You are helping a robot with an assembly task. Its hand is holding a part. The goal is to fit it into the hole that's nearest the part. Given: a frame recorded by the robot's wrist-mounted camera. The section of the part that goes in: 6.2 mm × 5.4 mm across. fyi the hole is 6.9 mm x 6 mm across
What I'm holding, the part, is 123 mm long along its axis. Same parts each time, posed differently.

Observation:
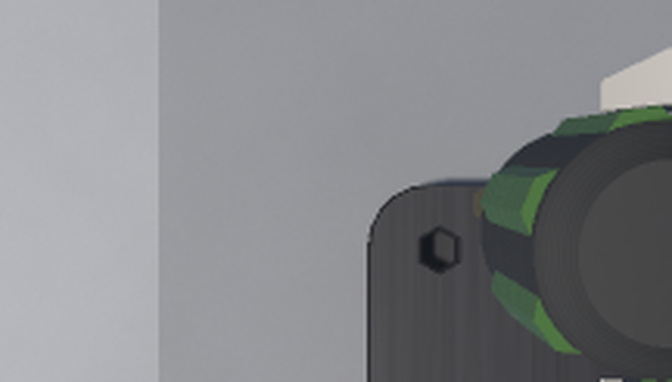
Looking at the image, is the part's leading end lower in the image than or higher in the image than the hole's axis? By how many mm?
Higher, 7 mm
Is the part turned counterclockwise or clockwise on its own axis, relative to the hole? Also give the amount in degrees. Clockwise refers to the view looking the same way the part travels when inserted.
0.0°
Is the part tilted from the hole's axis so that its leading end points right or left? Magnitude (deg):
Left, 1.3°
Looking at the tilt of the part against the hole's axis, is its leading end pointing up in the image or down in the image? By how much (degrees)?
Up, 3.6°
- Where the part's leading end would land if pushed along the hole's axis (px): (479, 207)
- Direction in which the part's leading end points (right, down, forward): [-0.06, -0.06, 1.00]

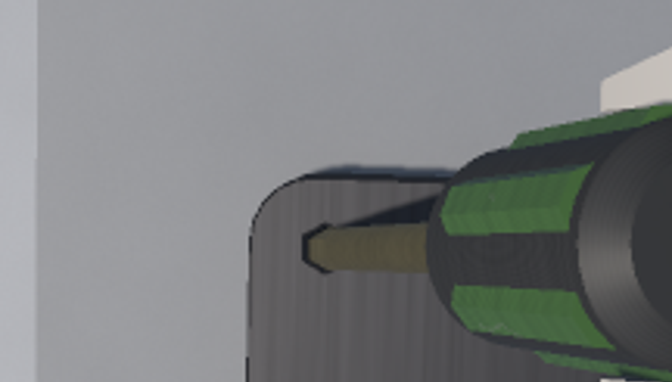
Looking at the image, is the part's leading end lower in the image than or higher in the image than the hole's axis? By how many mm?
0 mm
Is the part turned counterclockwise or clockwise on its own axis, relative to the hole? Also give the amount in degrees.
Counterclockwise, 1.1°
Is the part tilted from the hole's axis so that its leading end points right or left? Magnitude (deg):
Left, 20.5°
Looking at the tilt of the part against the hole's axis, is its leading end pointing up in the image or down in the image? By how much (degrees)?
Down, 6.7°
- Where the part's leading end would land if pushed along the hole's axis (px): (327, 248)
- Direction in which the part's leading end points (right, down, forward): [-0.28, 0.00, 0.96]

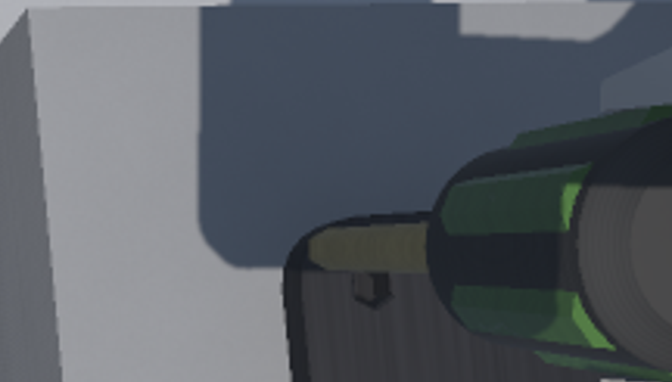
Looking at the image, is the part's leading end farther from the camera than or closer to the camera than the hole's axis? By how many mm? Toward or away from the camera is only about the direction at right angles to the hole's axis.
Closer, 8 mm
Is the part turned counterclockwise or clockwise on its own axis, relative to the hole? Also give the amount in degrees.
Clockwise, 4.5°
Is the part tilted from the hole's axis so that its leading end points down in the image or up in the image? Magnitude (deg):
Up, 3.9°
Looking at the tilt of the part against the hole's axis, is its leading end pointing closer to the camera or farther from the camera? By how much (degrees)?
Farther, 8.1°
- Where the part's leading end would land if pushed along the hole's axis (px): (318, 251)
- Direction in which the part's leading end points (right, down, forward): [-0.28, 0.00, 0.96]

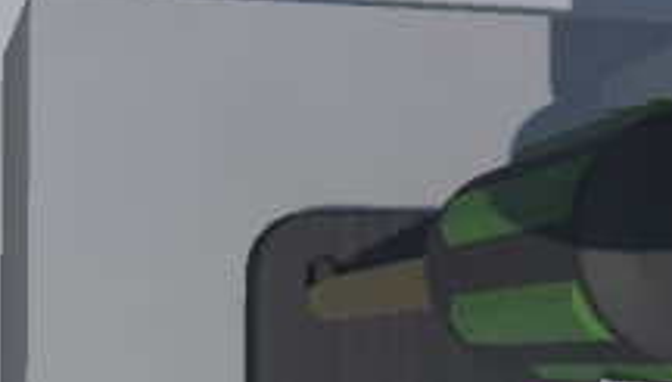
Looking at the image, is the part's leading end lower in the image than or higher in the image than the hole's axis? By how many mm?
Lower, 3 mm
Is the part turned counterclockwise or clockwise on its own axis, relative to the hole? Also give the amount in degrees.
Clockwise, 2.2°
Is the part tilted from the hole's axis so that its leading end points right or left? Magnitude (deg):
Left, 0.2°
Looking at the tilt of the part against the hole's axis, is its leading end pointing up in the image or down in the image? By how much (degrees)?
Down, 3.9°
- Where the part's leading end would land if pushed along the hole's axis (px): (293, 296)
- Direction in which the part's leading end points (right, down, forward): [-0.29, 0.07, 0.96]

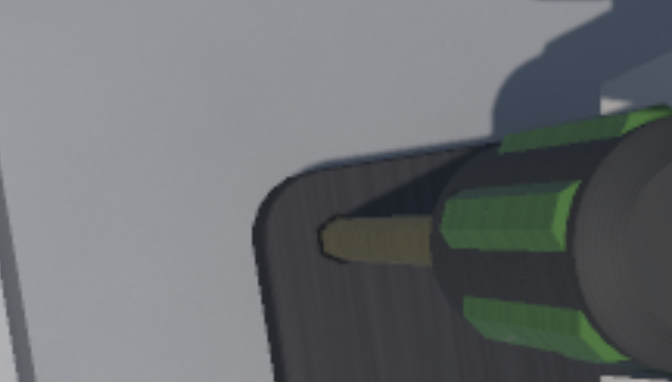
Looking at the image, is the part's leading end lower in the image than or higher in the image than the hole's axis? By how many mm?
0 mm
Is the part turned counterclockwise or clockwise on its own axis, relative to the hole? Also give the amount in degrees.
0.0°
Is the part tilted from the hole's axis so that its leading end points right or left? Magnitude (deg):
Right, 0.2°
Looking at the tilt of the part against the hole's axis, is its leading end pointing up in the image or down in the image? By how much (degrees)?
Up, 0.6°
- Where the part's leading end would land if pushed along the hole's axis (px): (339, 239)
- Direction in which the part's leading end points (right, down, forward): [-0.27, -0.01, 0.96]

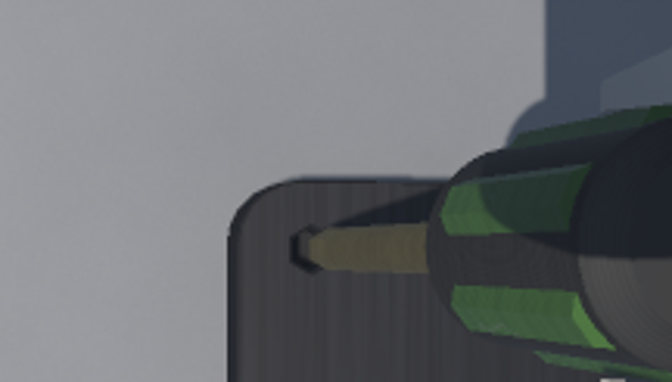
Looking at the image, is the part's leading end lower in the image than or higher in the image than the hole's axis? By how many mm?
0 mm
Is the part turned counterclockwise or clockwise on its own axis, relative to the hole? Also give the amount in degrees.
0.0°
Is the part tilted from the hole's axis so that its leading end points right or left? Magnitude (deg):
0.0°
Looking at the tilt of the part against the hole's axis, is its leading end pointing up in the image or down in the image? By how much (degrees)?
0.0°
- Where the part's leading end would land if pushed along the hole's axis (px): (311, 249)
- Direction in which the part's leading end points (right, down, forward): [-0.28, 0.00, 0.96]

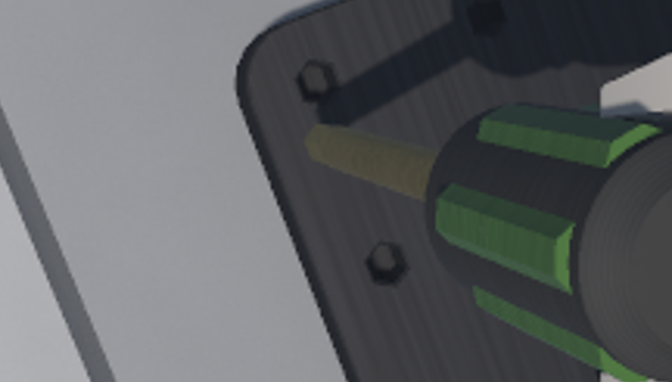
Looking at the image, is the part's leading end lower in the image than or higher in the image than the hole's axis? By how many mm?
Lower, 10 mm
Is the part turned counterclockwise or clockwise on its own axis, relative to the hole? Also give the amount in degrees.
Counterclockwise, 1.2°
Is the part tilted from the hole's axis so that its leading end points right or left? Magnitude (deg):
Left, 0.2°
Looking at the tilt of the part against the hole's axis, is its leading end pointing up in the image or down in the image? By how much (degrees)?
Up, 4.4°
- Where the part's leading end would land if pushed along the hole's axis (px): (295, 142)
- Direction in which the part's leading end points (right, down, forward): [-0.29, -0.14, 0.95]

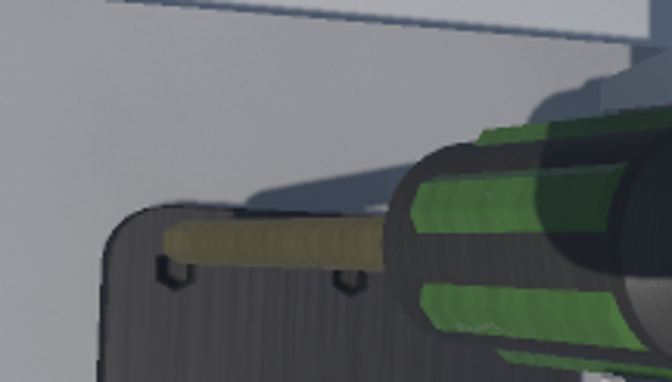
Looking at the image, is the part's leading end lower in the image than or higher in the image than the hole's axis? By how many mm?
Higher, 4 mm
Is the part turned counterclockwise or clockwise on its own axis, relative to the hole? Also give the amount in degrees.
Counterclockwise, 2.3°
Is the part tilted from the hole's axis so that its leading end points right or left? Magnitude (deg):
Left, 12.1°
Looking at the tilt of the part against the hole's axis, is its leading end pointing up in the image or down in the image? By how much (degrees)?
Up, 0.5°
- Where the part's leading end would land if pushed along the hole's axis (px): (141, 244)
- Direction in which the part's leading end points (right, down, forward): [-0.48, -0.01, 0.88]
